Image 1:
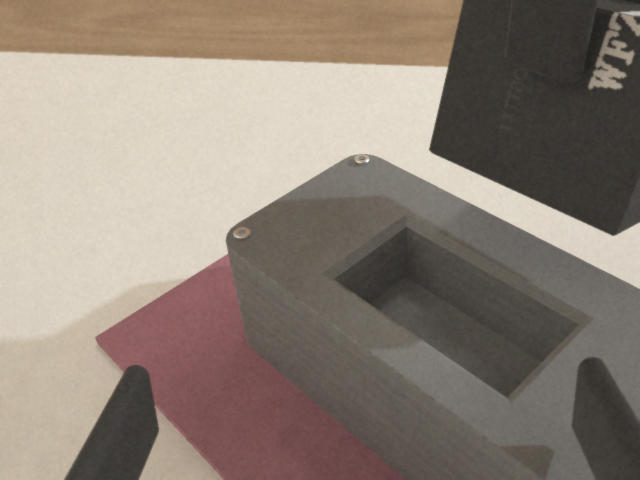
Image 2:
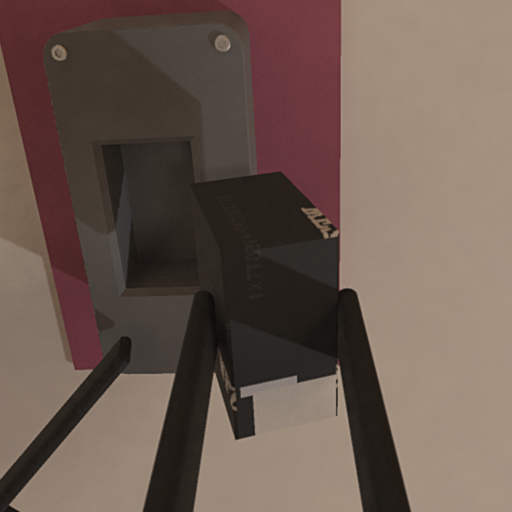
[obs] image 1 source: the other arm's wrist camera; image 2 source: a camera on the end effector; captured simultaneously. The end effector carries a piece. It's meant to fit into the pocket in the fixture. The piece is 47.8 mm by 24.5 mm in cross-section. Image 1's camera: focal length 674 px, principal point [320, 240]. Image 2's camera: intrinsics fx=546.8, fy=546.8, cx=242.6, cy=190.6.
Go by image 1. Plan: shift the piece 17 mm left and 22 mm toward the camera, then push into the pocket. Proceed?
No. Swing the piece's rear end 7.8 degrees left and 15.2 degrees toward the camera, pivoting on its leading end. Then make that move, and slide it straight in.

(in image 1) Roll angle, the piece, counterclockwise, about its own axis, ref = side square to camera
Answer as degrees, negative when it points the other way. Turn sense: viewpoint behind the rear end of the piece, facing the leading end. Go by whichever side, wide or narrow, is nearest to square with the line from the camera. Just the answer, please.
-24.3
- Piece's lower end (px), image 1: [540, 181]
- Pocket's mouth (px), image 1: [450, 294]
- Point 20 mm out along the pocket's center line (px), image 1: [456, 228]
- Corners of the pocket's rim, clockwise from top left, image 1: [333, 273], [406, 220], [580, 318], [508, 391]
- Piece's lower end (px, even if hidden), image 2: [240, 257]
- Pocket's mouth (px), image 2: [154, 221]
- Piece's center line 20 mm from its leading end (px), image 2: [259, 294]
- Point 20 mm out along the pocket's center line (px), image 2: [140, 253]
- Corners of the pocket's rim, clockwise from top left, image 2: [99, 146], [189, 142], [205, 289], [124, 291]
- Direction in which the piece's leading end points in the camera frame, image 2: [-0.24, -0.34, 0.91]
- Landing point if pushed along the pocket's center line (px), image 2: [244, 227]
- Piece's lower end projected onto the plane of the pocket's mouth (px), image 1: [529, 242]
